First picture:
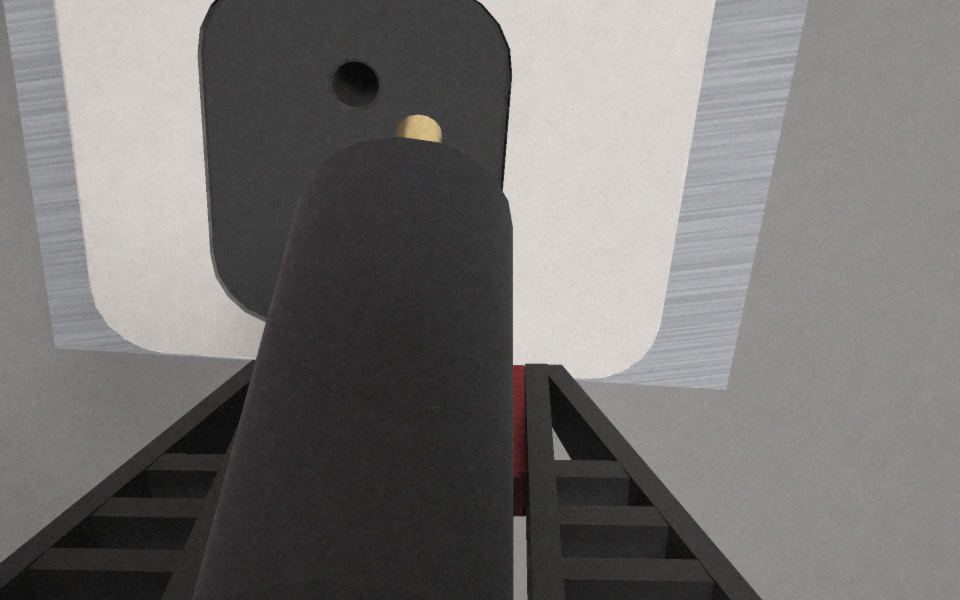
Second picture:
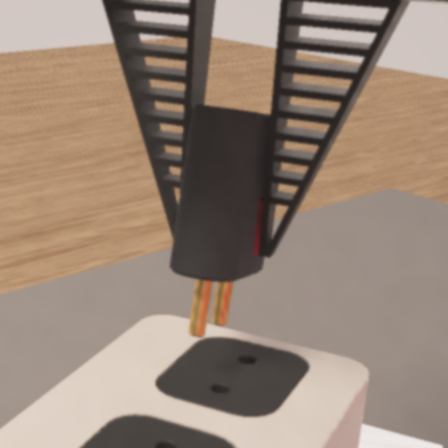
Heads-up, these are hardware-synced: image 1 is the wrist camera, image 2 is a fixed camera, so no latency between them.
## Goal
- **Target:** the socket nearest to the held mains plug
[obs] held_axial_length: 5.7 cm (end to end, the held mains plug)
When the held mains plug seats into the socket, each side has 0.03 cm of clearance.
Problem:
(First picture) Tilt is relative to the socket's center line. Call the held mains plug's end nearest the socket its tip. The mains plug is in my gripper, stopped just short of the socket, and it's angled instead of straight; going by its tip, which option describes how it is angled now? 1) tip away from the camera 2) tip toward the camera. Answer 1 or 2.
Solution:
2
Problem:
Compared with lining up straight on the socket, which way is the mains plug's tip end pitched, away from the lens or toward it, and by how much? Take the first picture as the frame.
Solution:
Toward the lens, 13°
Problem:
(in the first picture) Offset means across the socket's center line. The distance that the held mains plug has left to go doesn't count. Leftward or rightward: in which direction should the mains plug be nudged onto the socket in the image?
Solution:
Leftward
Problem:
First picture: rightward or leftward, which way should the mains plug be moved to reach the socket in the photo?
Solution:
leftward
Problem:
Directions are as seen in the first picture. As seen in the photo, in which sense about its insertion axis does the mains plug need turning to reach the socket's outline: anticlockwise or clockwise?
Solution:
clockwise
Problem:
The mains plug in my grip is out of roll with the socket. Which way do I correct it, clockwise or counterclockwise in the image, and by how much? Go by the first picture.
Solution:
Clockwise, by 4°.
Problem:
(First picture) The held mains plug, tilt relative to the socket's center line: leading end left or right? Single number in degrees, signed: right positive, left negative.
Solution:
-3
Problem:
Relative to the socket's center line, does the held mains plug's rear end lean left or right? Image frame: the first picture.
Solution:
right
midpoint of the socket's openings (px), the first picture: (354, 169)
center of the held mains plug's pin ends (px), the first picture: (423, 211)
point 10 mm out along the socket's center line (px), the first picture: (342, 204)
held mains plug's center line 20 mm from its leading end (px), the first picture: (408, 348)
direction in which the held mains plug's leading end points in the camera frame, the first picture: [0.02, -0.66, 0.75]
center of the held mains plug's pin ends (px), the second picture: (207, 330)
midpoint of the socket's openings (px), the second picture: (234, 373)
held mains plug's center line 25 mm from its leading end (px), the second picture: (222, 236)
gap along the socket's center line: 10.5 mm
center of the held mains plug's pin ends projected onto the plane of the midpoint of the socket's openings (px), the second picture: (205, 365)
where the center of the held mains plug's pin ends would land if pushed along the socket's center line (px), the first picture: (429, 174)
